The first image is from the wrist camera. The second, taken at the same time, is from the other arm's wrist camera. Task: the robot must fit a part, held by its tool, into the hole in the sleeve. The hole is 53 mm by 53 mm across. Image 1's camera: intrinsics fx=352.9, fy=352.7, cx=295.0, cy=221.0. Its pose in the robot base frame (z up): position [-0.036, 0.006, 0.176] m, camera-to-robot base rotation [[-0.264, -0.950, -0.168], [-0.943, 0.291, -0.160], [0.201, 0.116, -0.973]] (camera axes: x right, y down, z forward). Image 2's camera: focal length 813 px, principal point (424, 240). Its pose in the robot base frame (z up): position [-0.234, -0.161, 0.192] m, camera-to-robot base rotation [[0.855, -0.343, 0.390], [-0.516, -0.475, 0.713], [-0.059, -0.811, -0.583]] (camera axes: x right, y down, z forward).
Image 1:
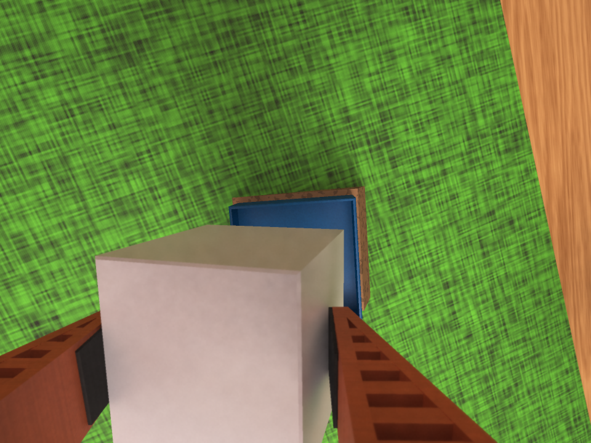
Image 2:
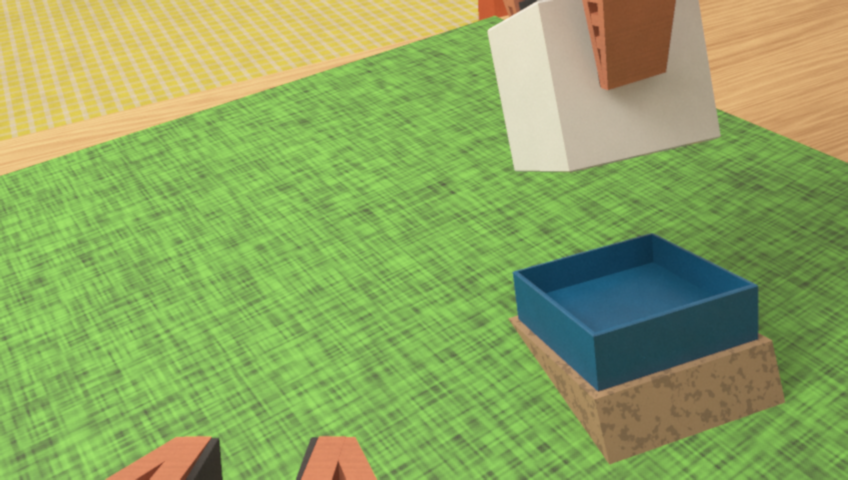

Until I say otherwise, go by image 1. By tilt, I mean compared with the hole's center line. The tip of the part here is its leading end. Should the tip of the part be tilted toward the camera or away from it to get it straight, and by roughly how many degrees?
Away from the camera, 4.5°

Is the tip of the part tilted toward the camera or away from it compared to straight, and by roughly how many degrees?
Toward the camera, 4.5°

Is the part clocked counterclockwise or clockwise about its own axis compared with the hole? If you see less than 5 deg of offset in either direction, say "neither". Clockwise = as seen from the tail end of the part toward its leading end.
neither

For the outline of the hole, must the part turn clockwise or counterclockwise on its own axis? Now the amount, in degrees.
counterclockwise, 3.7 deg

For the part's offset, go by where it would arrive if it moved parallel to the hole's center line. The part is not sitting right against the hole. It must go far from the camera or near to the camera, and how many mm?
Near to the camera, by 1.8 mm.

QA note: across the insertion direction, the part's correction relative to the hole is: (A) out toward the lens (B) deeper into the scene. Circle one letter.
A
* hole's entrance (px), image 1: (296, 264)
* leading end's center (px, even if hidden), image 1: (273, 296)
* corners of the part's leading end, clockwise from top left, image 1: (209, 226), (342, 231), (341, 370), (215, 351)
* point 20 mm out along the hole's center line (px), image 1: (292, 277)
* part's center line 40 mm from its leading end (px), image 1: (210, 356)
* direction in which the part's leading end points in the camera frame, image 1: [0.30, -0.14, 0.94]
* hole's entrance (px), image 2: (626, 277)
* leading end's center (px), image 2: (610, 156)
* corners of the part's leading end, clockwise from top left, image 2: (517, 171), (642, 143), (717, 138), (570, 172)
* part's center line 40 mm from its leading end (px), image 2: (587, 26)
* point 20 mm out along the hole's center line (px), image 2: (622, 219)
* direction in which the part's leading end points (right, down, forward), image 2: [0.21, 0.97, 0.13]
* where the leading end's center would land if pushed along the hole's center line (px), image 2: (618, 272)
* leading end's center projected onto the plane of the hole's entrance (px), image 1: (285, 265)

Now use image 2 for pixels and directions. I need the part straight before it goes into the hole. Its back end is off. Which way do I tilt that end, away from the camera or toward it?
Toward the camera.

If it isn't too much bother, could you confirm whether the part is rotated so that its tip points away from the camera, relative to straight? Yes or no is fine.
No

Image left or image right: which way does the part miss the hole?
Image left

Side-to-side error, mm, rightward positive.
-2.4 mm

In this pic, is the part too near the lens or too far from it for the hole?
Too far

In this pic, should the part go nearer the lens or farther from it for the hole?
Nearer
